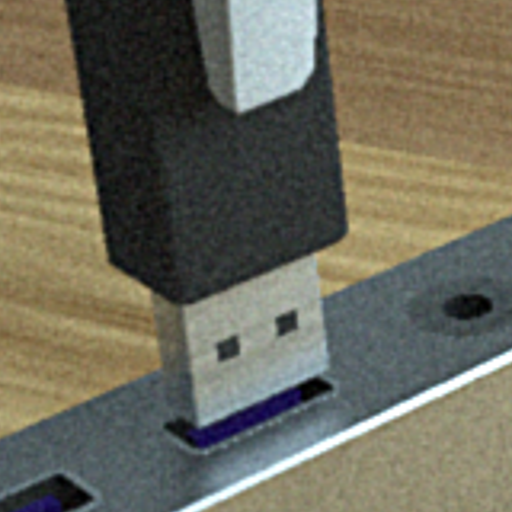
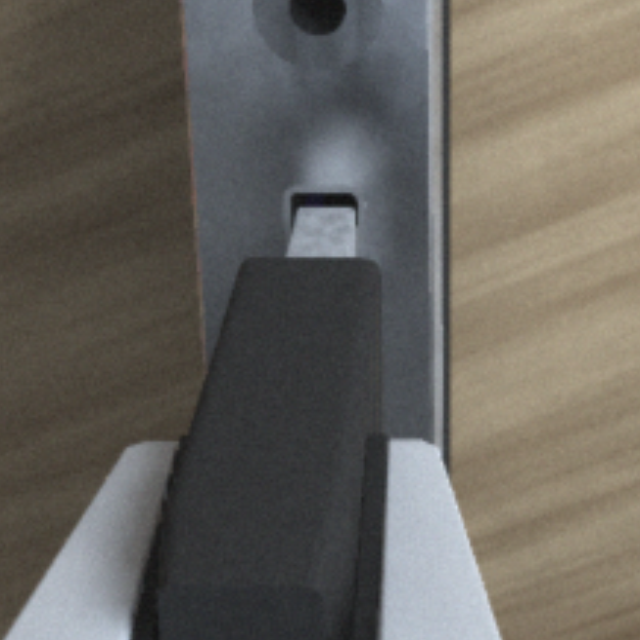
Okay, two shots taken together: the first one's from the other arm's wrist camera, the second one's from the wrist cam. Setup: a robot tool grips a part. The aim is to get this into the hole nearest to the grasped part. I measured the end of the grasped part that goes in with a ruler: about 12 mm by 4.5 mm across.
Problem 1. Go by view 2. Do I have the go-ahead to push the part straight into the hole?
Yes. It's lined up and straight, so slide it straight in.
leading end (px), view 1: [249, 389]
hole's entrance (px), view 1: [249, 407]
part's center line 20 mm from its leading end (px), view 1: [217, 156]
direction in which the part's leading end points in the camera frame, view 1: [0.01, 0.87, 0.50]
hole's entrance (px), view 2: [325, 265]
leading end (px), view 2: [328, 276]
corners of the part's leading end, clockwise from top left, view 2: [297, 206], [355, 206], [359, 343], [302, 342]
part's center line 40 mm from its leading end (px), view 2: [265, 592]
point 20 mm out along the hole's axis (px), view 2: [300, 395]
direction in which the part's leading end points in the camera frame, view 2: [0.02, -0.39, 0.92]
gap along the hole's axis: 1.8 mm
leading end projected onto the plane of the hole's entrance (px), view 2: [330, 265]
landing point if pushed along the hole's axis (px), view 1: [252, 409]
